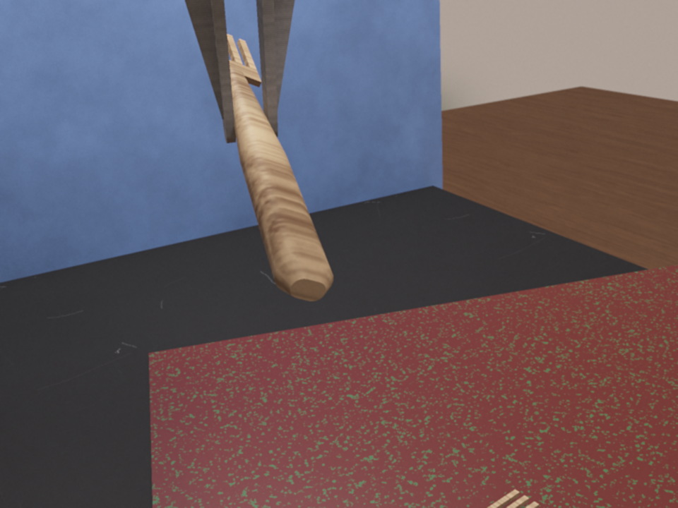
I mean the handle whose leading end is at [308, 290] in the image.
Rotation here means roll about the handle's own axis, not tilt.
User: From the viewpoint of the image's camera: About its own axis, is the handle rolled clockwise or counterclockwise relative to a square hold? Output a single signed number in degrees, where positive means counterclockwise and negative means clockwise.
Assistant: -28
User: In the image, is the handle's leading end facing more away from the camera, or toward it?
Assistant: Toward
